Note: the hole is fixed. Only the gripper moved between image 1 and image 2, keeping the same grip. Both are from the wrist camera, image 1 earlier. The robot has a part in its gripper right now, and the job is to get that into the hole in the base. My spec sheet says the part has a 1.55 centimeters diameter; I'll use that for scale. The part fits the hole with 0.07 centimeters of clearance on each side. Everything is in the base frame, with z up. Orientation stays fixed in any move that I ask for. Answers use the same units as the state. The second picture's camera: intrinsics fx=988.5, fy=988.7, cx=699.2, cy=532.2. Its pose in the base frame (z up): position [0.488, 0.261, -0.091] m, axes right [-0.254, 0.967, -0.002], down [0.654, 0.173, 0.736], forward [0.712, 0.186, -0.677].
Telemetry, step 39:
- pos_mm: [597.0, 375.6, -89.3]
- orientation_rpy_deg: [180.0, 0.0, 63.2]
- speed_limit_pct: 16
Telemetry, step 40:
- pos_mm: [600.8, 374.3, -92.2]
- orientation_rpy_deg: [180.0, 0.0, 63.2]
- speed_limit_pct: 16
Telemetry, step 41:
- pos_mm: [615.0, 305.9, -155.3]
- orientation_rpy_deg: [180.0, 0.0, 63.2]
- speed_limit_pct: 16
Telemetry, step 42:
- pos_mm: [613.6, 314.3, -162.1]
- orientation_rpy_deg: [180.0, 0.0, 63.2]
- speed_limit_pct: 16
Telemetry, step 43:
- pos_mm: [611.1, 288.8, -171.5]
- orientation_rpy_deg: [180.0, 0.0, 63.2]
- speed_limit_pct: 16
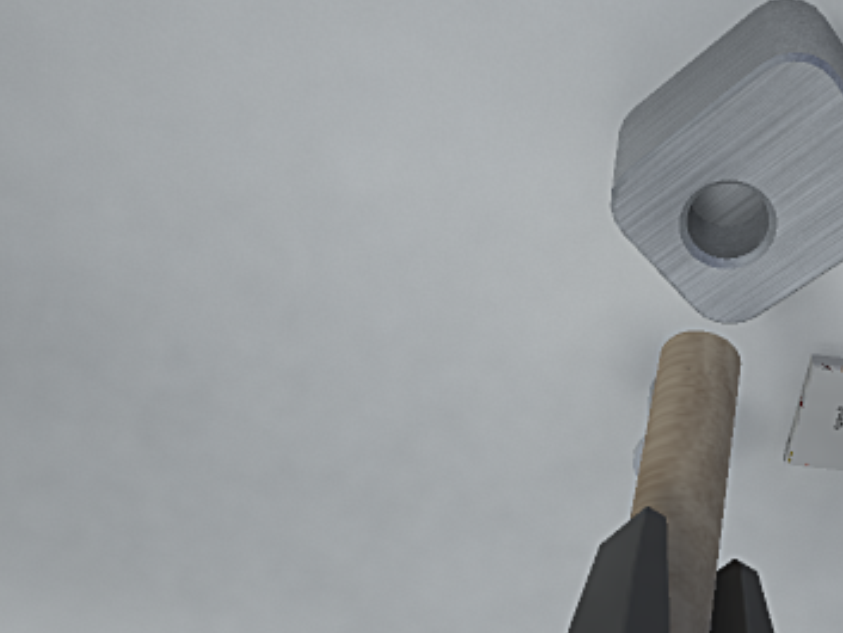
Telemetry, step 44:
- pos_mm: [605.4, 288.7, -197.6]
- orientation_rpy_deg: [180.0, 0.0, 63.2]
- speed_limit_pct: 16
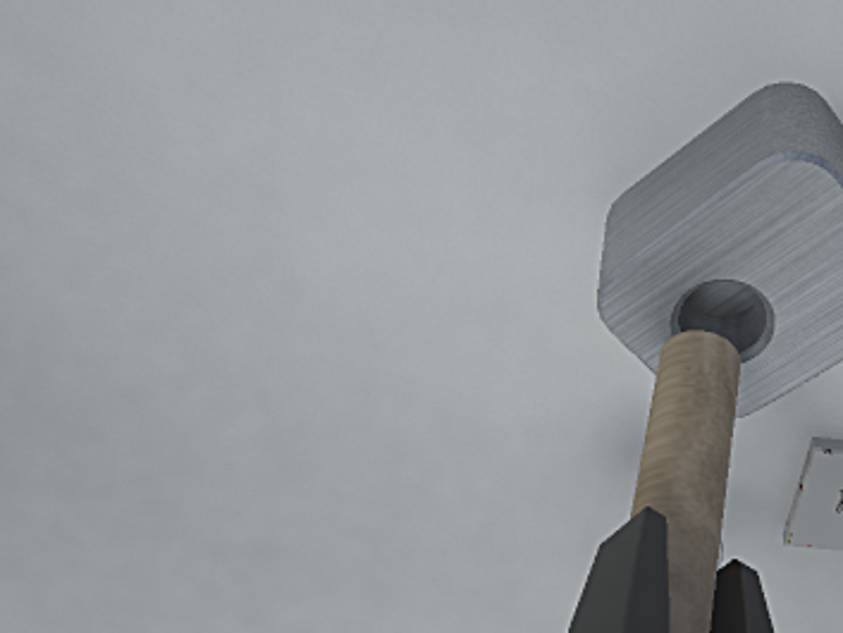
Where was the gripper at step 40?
[600.8, 374.3, -92.2]
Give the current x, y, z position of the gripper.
[605.4, 288.7, -197.6]
